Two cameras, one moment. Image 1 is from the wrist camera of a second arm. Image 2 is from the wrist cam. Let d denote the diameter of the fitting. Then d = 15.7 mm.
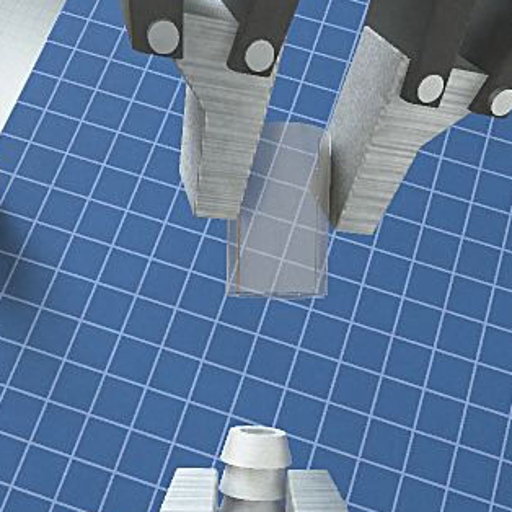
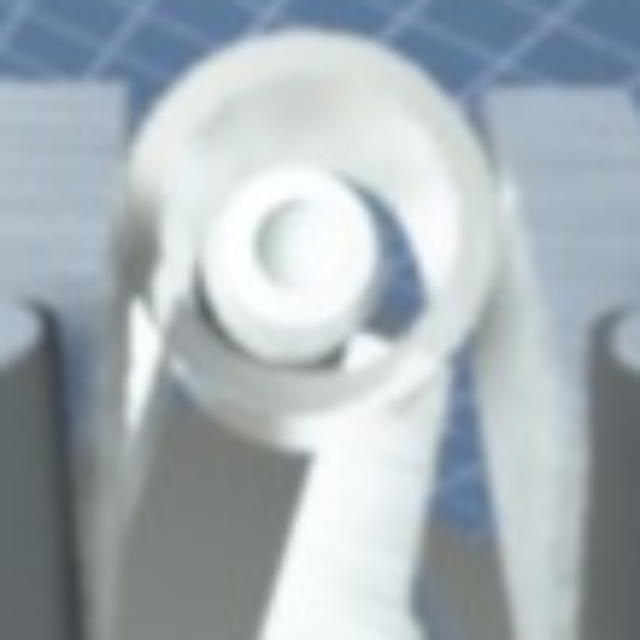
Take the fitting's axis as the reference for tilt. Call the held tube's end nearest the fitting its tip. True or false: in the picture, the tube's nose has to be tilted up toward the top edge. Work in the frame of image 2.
True

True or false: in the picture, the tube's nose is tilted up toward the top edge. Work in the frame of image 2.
False

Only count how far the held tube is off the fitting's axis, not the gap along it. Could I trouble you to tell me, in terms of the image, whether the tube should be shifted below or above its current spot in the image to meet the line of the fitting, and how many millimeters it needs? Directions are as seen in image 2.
Above, 5.9 mm

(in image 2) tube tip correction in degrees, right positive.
-2
